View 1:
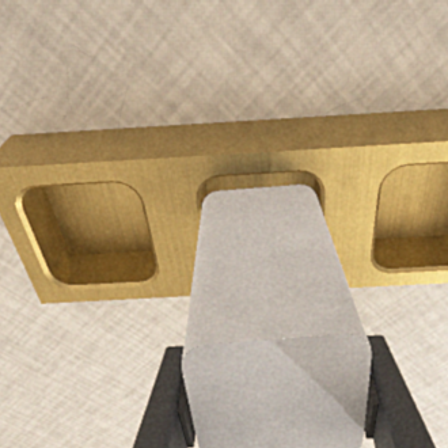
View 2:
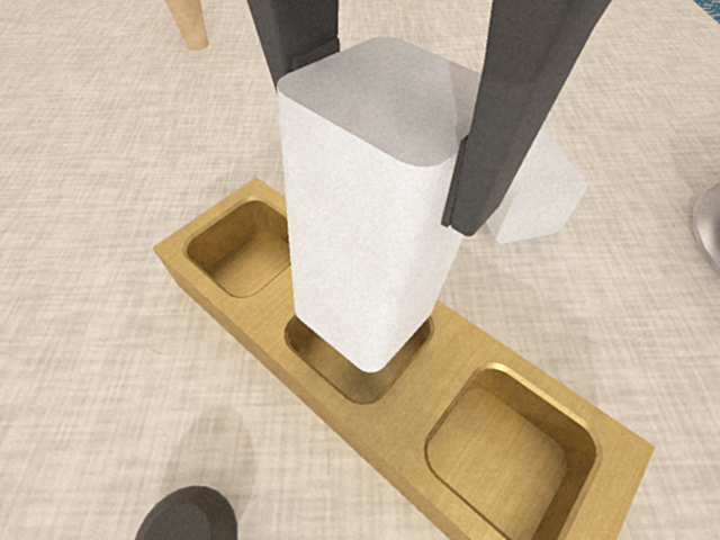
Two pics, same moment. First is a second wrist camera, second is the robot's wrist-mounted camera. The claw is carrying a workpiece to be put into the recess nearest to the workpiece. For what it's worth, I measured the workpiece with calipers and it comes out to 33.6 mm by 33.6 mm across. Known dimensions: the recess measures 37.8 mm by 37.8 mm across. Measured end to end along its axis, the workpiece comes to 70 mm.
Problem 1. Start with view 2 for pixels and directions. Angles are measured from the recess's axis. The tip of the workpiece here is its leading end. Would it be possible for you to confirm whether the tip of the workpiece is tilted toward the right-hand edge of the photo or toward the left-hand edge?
It is tilted toward the left-hand edge.
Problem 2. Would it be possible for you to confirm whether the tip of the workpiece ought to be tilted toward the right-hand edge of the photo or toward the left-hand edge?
It ought to be tilted toward the right-hand edge.
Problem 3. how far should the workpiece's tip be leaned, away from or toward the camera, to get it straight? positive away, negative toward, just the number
+3°
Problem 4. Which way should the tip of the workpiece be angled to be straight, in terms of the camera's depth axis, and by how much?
Away from the camera, 3°
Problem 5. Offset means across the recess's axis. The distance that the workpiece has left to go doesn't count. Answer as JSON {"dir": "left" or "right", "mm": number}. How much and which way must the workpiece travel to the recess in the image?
{"dir": "left", "mm": 2}
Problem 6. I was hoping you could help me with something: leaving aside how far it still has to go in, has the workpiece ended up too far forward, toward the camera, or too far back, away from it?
back
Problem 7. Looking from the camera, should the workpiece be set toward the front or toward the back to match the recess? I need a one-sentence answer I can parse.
It should be set toward the front.
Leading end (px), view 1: (262, 241)
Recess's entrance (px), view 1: (262, 230)
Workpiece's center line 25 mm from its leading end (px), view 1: (266, 283)
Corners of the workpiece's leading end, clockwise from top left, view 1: (200, 192), (317, 183), (316, 283), (214, 291)
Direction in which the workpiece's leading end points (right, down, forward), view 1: [-0.04, -0.60, 0.80]
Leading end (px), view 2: (364, 307)
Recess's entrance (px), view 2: (359, 328)
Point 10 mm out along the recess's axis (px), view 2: (359, 314)
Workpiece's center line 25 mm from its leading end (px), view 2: (373, 255)
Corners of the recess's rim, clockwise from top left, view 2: (278, 334), (354, 263), (439, 323), (366, 411)
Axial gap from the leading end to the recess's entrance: 11 mm
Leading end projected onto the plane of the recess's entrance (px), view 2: (364, 322)
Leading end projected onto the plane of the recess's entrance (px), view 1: (261, 223)
